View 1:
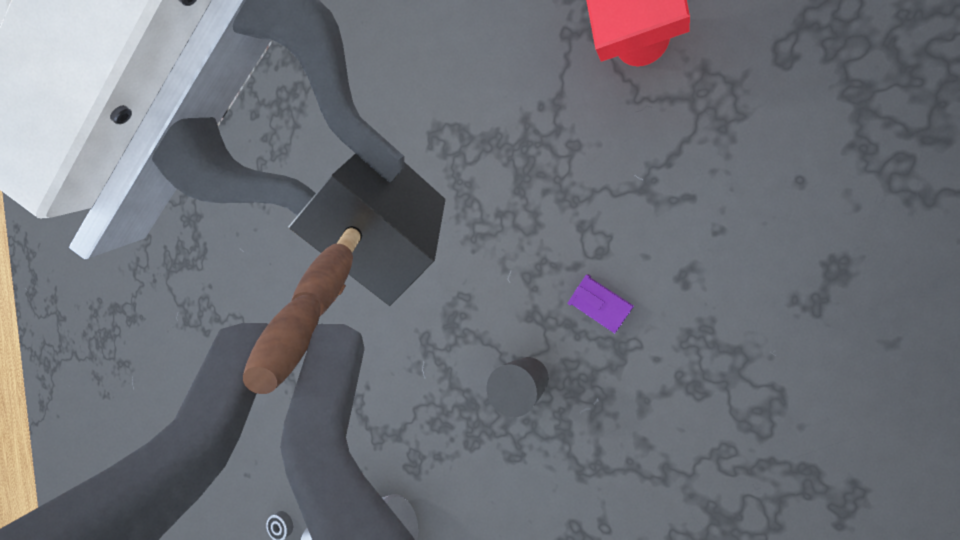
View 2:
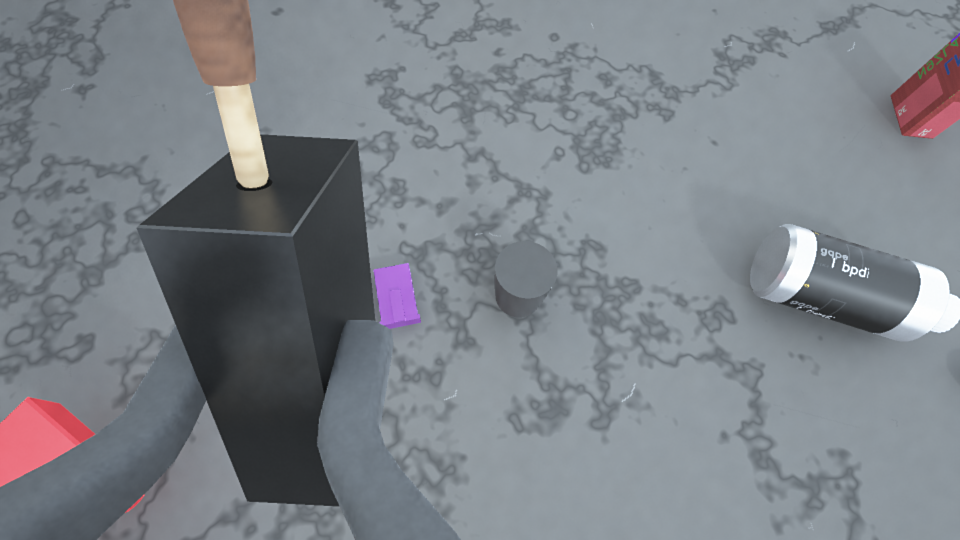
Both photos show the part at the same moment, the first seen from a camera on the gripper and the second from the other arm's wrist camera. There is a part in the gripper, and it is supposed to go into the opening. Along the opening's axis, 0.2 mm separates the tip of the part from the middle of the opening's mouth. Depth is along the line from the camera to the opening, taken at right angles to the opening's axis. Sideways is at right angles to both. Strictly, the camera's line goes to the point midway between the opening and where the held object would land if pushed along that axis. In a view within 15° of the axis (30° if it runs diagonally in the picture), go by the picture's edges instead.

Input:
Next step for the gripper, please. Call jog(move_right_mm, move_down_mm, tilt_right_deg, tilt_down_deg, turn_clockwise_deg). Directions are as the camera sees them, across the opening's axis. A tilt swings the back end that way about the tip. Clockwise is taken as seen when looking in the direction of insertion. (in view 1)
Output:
jog(0.0, 0.0, 0, 0, 0)
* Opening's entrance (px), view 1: [352, 234]
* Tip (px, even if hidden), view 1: [352, 235]
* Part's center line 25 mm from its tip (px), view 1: [325, 278]
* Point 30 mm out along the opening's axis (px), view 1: [318, 289]
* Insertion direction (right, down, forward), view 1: [-0.02, -0.43, 0.90]
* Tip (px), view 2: [254, 182]
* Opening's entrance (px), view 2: [254, 183]
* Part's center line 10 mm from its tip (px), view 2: [236, 107]
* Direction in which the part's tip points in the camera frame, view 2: [-0.05, 0.82, 0.57]
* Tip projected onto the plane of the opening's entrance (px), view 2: [254, 183]
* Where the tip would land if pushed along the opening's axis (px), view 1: [352, 234]
